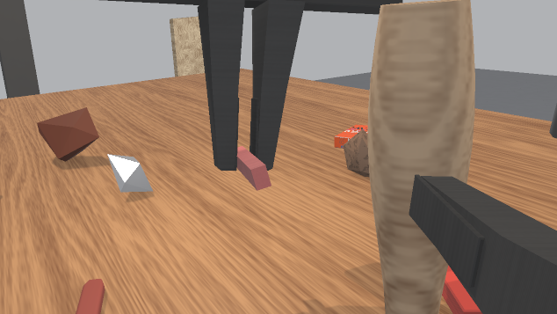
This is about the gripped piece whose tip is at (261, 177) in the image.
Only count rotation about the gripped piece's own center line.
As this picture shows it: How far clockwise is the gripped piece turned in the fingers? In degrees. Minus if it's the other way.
-19.2

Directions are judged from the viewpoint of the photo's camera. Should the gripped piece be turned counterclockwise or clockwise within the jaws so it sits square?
Clockwise
